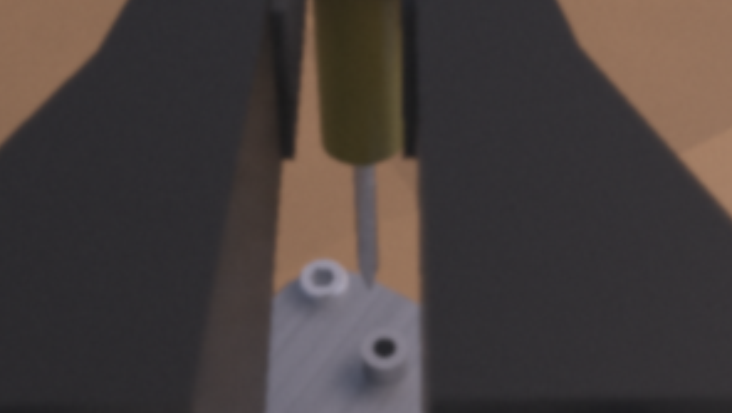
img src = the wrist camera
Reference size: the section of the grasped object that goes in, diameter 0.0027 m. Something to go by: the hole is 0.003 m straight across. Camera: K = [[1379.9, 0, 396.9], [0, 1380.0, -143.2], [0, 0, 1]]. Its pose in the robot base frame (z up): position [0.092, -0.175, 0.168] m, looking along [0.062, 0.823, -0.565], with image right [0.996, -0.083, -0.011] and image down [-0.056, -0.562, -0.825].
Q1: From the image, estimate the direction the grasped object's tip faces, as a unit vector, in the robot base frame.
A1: [0.00, -0.10, -1.00]

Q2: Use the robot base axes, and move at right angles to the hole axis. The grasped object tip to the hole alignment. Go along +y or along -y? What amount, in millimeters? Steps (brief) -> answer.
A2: Move right ≈ 1.6 mm, along [1.00, -0.05, 0.00]
Move farther from the camera ≈ -1.1 mm, along [0.05, 1.00, 0.00]
y: 1.6 × -0.05 + -1.1 × 1.0 = -1.2 mm
So: -y, 1.2 mm

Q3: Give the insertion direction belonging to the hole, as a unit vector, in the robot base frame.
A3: [0.00, 0.00, -1.00]

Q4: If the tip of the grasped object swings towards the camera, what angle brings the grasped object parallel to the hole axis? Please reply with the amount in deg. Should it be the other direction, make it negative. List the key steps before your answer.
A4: If it were straight, the grasped object would be seen about 38° from end-on
It's seen about 44° from end-on
Its tail end leans 44 - 38 = 6° farther from the camera, so its tip points closer to the camera
So: -6

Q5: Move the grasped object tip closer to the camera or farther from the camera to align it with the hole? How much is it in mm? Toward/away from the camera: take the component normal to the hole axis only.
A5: closer, 1.1 mm

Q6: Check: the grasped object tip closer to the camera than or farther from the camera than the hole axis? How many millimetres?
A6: farther, 1.1 mm
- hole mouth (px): (384, 347)
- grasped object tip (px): (369, 289)
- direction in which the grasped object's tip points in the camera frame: [0.02, 0.88, 0.48]
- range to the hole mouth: 17.8 cm
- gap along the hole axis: 9.6 mm
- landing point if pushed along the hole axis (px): (371, 340)
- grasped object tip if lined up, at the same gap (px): (383, 296)
